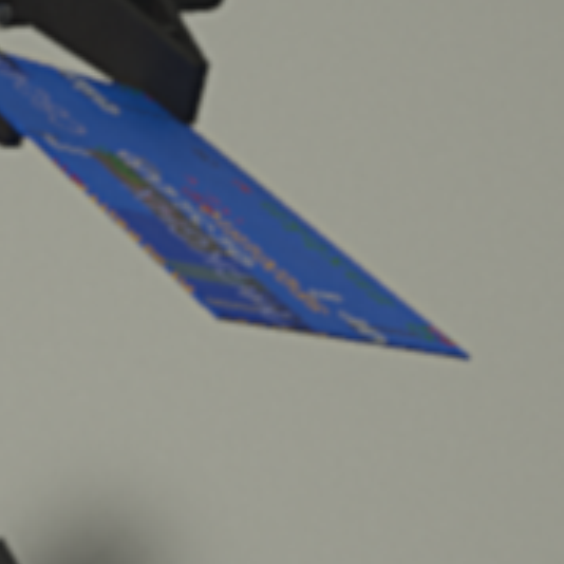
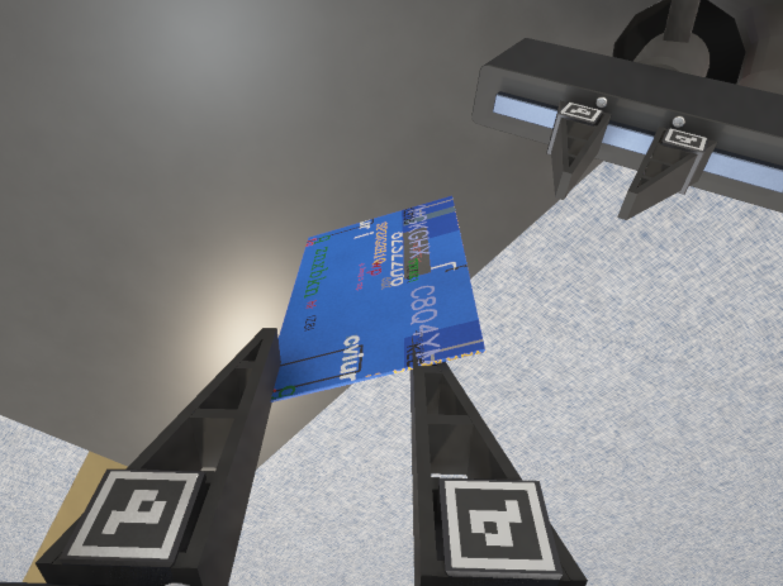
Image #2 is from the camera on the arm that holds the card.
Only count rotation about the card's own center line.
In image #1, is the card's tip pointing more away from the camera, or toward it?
toward
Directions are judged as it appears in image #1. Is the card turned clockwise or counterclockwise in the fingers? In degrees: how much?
clockwise, 18.8°
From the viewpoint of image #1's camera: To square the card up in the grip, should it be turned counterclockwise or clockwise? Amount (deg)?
counterclockwise, 18.8°
